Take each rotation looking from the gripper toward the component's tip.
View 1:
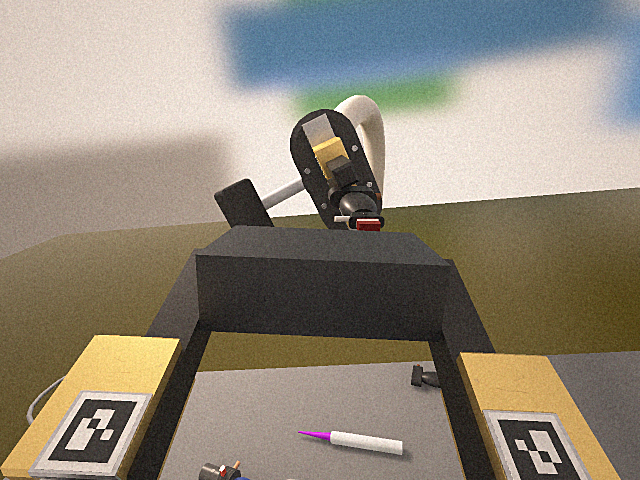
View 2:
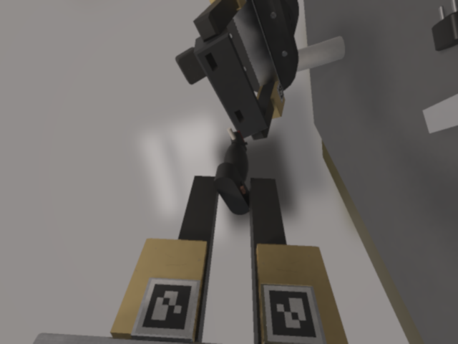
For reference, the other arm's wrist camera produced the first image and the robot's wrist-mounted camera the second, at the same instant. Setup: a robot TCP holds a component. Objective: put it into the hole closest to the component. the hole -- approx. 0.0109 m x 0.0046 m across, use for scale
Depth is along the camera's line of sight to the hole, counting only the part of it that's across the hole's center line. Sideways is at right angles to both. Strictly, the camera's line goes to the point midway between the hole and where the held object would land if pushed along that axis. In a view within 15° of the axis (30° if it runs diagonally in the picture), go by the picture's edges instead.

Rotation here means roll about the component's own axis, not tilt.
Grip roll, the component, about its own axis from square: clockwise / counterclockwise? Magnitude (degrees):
counterclockwise, 26 degrees
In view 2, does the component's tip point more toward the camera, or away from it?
away
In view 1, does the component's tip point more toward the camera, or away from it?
toward
